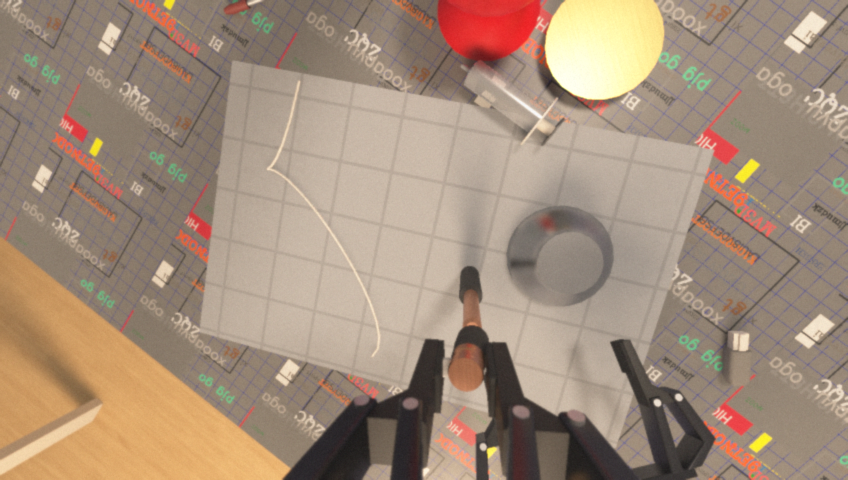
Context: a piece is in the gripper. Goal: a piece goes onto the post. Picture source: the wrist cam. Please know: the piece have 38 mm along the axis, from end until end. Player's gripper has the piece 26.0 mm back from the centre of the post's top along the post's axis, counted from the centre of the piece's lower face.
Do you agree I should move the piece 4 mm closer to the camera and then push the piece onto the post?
Not yet. That move goes the wrong way. Tilt the piece's tail end 5.1° right and 4.8° farther from the camera, pivoting on its leading end. Move the piece 4 mm farther from the camera. Then guide it straight on.
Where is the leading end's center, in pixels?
[472, 340]
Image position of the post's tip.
[472, 328]
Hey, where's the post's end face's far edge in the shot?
[472, 334]
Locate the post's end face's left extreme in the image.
[466, 328]
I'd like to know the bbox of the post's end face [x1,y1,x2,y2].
[466, 322, 478, 334]
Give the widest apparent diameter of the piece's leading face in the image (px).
33
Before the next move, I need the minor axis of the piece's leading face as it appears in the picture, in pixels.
31
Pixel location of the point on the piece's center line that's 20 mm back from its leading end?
[469, 356]
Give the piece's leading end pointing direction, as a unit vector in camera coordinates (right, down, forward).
[0.22, -0.03, 0.97]
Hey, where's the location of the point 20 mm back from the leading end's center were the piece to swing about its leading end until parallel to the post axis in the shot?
[473, 360]
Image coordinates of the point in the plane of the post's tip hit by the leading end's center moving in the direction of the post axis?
[471, 321]
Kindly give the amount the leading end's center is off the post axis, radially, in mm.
4
